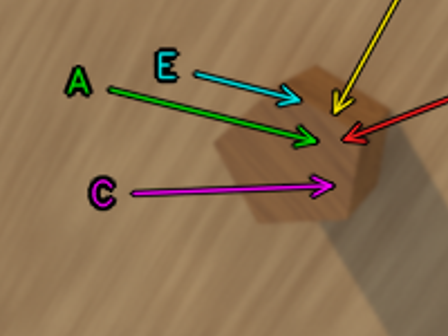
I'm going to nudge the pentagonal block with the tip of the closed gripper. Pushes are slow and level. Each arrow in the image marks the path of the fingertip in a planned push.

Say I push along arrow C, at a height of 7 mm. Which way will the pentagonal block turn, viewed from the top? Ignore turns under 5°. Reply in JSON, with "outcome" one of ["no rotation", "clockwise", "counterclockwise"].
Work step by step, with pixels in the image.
The push goes from (133, 193) to (330, 185).
In the image, it goes mostly right.
The center of mass is at (310, 147). Projected to the push's height, it's at (321, 139).
The push's line passes below the center of mass.
Pushing right, below the center of mass, turns it counterclockwise.
Answer: {"outcome": "counterclockwise"}
